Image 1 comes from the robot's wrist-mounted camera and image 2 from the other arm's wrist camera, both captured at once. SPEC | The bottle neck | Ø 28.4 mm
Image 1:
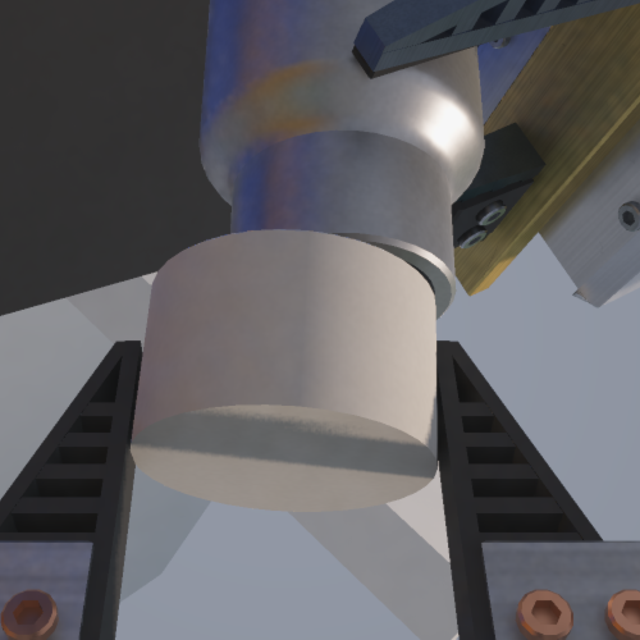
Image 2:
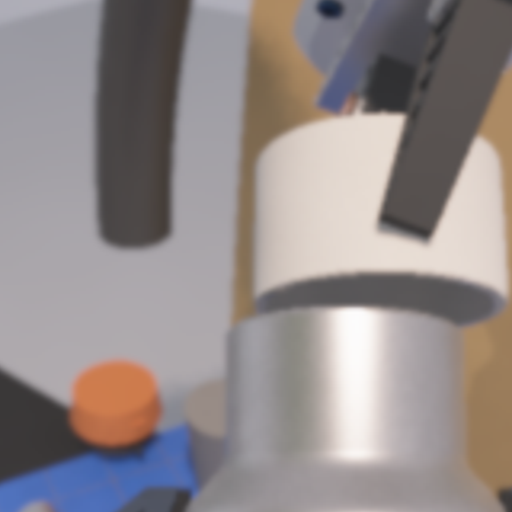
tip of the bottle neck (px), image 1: (341, 298)
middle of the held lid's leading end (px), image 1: (292, 305)
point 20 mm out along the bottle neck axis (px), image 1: (341, 449)
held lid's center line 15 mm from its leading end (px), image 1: (285, 424)
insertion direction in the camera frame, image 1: [0.02, -0.89, 0.46]
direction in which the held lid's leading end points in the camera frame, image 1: [0.06, -0.89, 0.46]
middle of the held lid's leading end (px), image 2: (380, 308)
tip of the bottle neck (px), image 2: (344, 332)
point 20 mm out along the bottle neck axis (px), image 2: (344, 178)
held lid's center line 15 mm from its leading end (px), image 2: (378, 203)
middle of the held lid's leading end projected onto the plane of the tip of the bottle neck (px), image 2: (381, 343)
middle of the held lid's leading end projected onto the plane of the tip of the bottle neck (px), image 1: (293, 271)

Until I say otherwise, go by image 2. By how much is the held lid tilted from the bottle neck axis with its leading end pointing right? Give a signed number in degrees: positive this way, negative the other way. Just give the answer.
0

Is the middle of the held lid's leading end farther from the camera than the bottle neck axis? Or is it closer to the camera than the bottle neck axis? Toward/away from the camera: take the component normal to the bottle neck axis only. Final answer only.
farther

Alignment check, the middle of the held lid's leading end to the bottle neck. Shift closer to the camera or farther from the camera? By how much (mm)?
closer, 7 mm

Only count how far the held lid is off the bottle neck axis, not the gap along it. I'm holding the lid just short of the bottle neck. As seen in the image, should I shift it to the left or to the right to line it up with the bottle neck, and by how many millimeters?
To the left, 5 mm

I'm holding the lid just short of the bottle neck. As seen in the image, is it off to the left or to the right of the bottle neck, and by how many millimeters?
To the right, 5 mm

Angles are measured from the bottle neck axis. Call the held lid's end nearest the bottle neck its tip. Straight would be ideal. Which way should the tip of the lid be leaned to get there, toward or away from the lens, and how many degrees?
Away from the lens, 2°

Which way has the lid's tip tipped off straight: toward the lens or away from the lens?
Toward the lens, by 2°.
